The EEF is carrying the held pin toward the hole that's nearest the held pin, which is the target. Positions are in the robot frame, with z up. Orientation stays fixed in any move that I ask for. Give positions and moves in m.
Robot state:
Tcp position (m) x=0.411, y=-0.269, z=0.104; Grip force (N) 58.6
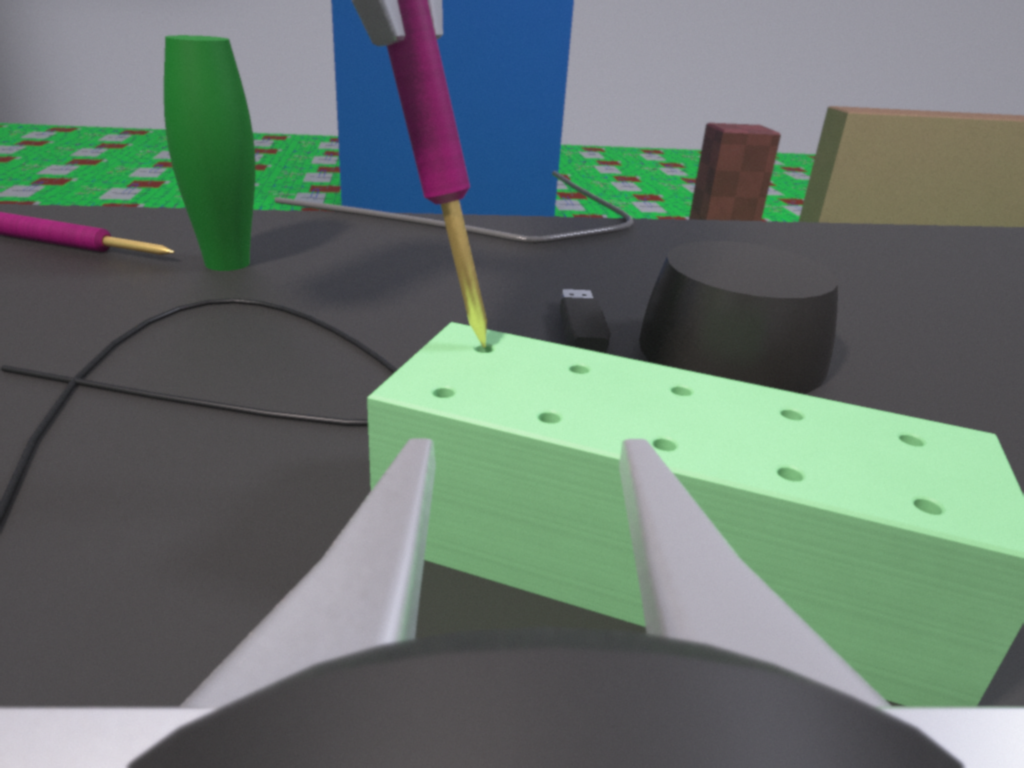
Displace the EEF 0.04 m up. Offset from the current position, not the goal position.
x=0.000, y=0.000, z=0.040

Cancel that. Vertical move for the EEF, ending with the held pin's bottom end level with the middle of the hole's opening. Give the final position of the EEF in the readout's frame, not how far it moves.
x=0.411, y=-0.269, z=0.104
